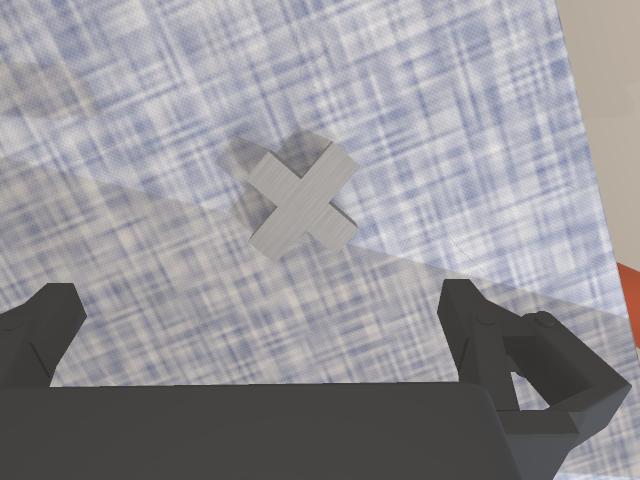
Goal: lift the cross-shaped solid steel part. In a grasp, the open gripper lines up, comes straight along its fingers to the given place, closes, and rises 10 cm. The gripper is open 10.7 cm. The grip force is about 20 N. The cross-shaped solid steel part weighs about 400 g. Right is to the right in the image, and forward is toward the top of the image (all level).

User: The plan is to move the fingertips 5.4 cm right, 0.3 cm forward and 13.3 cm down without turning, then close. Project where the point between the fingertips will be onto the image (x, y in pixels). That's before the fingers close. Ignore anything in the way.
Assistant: [376, 210]

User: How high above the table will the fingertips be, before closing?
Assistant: 1.4 cm

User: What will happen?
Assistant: A finger hits the cross-shaped solid steel part on the way in.

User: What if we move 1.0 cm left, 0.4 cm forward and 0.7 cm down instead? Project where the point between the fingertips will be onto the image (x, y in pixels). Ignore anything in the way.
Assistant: [230, 276]

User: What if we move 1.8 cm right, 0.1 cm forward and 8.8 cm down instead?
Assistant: [318, 229]

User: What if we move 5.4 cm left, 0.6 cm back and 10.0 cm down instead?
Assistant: [181, 238]

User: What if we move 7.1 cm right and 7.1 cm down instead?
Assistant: [433, 239]
